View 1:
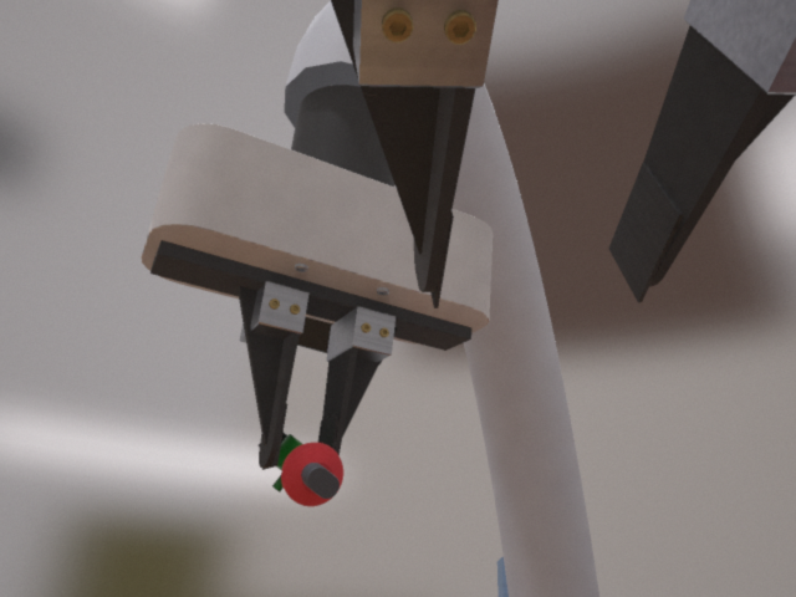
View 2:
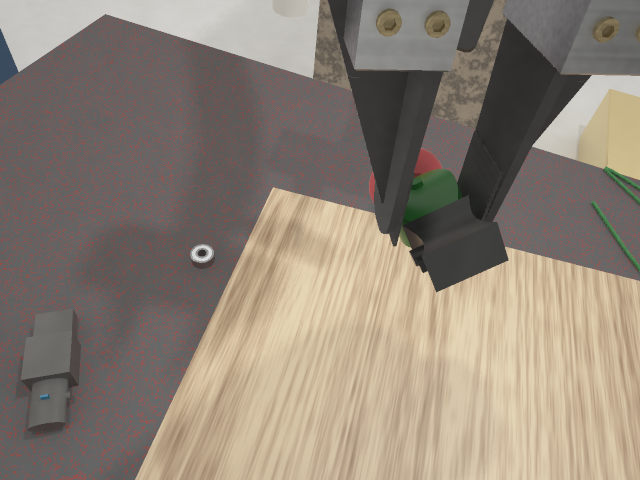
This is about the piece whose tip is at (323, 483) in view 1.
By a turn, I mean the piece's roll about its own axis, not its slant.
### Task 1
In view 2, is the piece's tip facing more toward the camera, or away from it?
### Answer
away

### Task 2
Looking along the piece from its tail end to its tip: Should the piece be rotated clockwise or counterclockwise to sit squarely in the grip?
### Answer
clockwise

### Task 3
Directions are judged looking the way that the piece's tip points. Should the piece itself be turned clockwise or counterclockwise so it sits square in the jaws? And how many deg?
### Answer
26° clockwise

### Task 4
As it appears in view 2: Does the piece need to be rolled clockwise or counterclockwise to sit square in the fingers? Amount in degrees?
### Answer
26° clockwise
